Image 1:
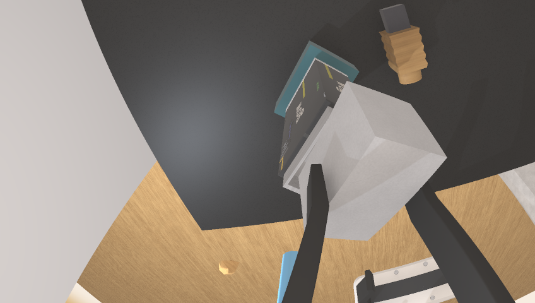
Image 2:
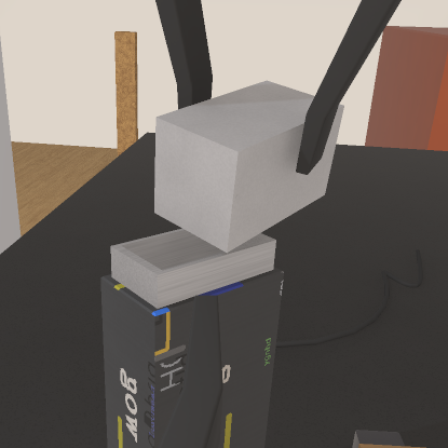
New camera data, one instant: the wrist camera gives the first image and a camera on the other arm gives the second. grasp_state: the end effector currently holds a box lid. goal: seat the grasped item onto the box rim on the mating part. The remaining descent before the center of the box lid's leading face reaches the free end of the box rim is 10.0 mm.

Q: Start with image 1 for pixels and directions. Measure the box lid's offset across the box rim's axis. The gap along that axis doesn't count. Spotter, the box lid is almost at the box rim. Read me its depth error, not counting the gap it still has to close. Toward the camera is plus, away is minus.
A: +16.7 mm
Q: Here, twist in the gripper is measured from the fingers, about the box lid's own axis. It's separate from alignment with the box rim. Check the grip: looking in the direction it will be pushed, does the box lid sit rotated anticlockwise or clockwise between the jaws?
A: It sits rotated clockwise between the jaws.
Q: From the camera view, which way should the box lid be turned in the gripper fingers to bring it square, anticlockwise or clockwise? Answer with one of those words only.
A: anticlockwise
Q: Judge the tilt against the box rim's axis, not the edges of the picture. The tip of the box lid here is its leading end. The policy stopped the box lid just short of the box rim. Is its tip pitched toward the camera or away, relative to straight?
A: Its tip is pitched toward the camera.
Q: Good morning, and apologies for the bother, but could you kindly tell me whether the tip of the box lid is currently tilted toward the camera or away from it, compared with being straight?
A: Toward
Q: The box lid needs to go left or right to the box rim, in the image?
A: Left
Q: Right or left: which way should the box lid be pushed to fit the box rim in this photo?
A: It should be pushed to the left.
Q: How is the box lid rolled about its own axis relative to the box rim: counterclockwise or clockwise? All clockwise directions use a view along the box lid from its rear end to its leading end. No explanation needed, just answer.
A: Counterclockwise
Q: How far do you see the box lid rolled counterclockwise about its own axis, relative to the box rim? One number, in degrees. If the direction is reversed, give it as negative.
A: 9
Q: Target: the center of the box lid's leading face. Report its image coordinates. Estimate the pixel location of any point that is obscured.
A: [351, 142]
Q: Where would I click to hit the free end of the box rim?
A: [326, 164]
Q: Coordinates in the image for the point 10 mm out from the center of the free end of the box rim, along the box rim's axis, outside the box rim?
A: [328, 176]
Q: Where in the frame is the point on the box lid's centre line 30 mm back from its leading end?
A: [368, 192]
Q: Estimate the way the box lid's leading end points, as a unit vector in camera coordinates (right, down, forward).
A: [0.00, -0.68, 0.73]
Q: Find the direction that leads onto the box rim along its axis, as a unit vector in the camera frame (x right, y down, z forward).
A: [0.12, -0.55, 0.83]
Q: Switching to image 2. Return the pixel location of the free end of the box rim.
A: [195, 242]
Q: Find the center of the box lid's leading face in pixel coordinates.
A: [242, 204]
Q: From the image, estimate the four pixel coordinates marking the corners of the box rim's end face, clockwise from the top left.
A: [110, 246], [225, 217], [276, 239], [157, 274]
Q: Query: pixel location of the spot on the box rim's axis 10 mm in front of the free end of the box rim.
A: [196, 215]
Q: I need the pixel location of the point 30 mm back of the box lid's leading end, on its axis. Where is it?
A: [252, 125]
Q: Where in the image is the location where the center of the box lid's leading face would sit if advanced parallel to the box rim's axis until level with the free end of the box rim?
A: [241, 229]
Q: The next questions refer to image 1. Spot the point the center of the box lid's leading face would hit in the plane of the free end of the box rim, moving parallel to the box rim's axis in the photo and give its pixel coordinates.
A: [348, 132]
